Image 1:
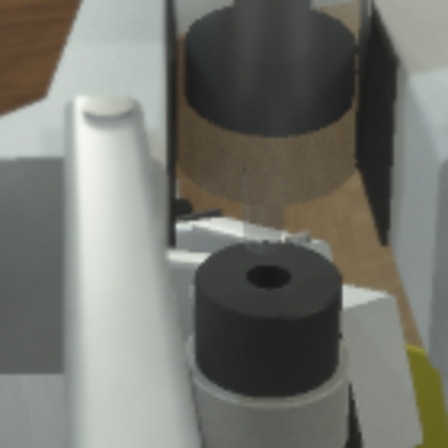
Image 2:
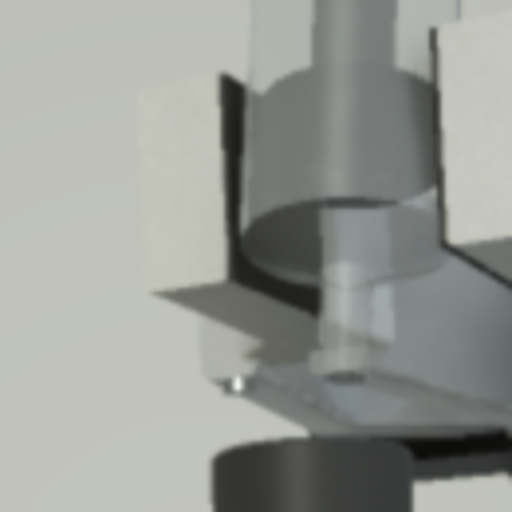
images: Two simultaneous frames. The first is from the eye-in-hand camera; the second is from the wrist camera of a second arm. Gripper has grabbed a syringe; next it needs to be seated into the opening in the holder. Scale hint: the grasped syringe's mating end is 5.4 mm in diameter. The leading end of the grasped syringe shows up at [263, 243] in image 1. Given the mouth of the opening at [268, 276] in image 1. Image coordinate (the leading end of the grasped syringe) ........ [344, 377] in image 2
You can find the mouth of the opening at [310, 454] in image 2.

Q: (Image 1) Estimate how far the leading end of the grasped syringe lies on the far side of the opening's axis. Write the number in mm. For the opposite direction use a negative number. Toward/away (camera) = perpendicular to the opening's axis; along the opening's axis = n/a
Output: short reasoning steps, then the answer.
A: Image 1: leading end at [263, 243], opening at [268, 276]
Image 2: leading end at [344, 377], opening at [310, 454]
Let g be the gap along the axis, d the offset away from image 1's camera, and s the offset to the right in image 1
s ≈ -0.8 mm
In image 1 it looks 3.9 mm out along the axis: 0.85 g + 0.52 d = 3.9
In image 2 it looks 3.5 mm across the axis (right is positive): -0.46 d - 0.89 s = 3.5
Solving: g = 8.3 mm, d = -6.1 mm
Answer: -6.1

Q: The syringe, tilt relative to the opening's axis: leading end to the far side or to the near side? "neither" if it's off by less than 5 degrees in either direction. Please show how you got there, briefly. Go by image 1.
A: Leading end at [263, 243]
30 mm back along its center line: [271, 31]
If it were straight, that would be at [268, 14]
The difference has a component of 14.1 px to the near side
At about 3.29 px/mm, that's 14.1 / 3.29 = 4.3 mm
Its rear end leans asin(4.3 / 30) = 8° that way, so its leading end points to the far side
Answer: Far side

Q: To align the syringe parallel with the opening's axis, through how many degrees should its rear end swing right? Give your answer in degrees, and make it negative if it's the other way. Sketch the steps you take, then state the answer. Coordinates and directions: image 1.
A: Leading end at [263, 243]
30 mm back along its center line: [271, 31]
If it were straight, that would be at [268, 14]
The difference has a component of 3.5 px right
At about 8.9 px/mm, that's 3.5 / 8.9 = 0.4 mm
Its rear end leans asin(0.4 / 30) = 1° that way, so its leading end points left
Answer: -1
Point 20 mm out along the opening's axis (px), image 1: [271, 136]
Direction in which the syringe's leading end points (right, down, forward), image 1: [0.00, 0.85, 0.52]
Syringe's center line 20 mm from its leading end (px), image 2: [349, 189]
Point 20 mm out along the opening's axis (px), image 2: [305, 247]
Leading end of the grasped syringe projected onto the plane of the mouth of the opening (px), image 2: [347, 462]
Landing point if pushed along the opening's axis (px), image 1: [261, 302]

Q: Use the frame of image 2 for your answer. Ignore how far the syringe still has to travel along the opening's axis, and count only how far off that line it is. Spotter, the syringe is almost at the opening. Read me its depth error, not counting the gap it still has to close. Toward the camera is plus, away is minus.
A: -5.1 mm

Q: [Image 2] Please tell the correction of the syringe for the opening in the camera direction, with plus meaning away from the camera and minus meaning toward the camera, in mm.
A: -5.1 mm
